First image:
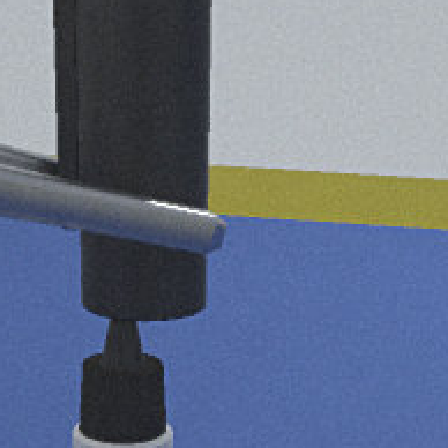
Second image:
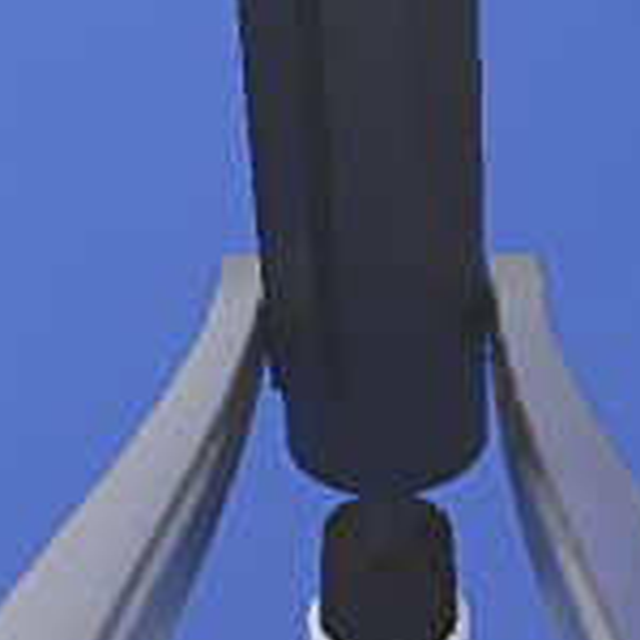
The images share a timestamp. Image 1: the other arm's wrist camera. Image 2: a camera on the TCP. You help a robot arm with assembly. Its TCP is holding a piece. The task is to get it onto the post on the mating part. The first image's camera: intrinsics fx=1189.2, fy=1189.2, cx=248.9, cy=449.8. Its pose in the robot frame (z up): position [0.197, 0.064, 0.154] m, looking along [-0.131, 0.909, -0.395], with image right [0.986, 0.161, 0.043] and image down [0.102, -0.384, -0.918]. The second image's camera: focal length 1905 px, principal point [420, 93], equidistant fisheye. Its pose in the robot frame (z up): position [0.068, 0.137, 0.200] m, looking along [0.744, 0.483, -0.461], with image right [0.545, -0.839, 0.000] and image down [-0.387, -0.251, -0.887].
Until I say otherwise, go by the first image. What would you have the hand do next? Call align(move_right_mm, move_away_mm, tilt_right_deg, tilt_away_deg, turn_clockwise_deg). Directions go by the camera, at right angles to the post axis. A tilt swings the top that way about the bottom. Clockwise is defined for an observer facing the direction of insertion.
align(-2.6, -0.8, 0, -2, 0)
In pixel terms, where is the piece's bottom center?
[144, 305]
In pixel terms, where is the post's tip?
[123, 319]
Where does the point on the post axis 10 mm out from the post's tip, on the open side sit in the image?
[123, 239]
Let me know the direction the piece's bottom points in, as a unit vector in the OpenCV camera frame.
[-0.03, 0.93, 0.36]
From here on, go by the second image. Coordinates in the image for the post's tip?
[386, 474]
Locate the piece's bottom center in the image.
[387, 436]
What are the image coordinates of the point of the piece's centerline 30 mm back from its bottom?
[367, 81]
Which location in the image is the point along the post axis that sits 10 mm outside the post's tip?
[385, 366]
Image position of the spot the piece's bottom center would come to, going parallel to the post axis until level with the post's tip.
[387, 452]
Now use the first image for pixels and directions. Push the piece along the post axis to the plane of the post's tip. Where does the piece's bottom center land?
[144, 317]
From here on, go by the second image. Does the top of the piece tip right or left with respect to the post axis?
left
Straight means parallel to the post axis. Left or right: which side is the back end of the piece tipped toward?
Left
